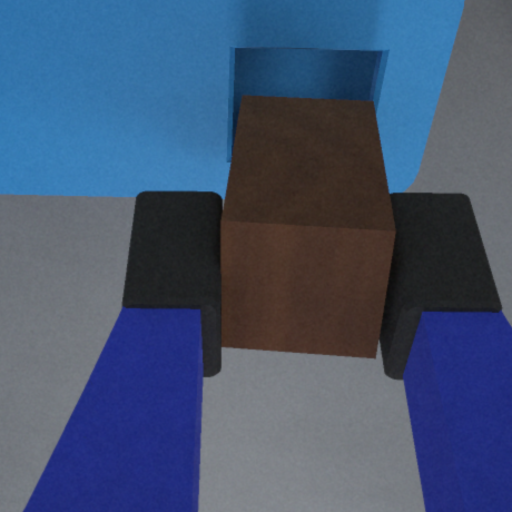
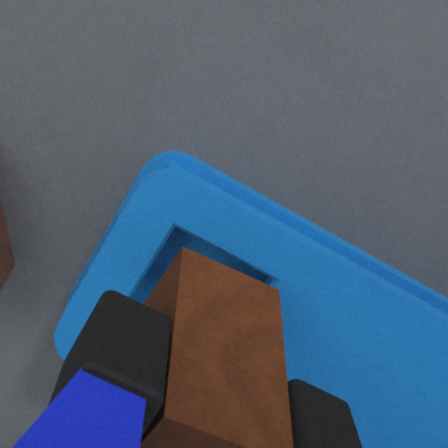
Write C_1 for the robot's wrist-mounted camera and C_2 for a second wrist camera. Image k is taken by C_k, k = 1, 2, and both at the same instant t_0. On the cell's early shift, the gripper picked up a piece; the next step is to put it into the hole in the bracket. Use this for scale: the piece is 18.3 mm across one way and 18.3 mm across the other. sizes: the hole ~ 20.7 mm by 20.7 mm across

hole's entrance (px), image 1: [302, 110]
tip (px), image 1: [303, 154]
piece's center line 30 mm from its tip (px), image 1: [302, 286]
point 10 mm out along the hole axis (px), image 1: [306, 155]
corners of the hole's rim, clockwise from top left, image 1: [235, 50], [383, 53], [361, 162], [231, 159]
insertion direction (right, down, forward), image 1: [0.02, -0.70, 0.71]
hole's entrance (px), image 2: [196, 298]
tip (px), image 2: [205, 303]
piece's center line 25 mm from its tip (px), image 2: [198, 434]
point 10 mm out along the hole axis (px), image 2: [195, 329]
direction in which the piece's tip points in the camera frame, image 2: [0.05, -0.54, 0.84]
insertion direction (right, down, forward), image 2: [0.01, -0.33, 0.94]
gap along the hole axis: 6.3 mm
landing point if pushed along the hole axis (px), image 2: [205, 284]
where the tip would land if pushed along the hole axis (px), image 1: [300, 126]
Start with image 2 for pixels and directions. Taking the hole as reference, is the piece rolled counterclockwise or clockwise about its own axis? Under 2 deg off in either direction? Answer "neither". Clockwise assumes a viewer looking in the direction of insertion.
neither
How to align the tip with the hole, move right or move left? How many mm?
left, 1.6 mm
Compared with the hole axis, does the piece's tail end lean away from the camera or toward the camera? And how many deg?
away, 13 deg
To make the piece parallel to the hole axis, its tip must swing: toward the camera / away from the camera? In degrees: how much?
away, 13 deg
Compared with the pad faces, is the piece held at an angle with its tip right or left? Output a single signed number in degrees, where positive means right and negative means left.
-4
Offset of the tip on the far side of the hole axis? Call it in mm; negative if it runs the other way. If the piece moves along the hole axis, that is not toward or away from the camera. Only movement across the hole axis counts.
-2.9
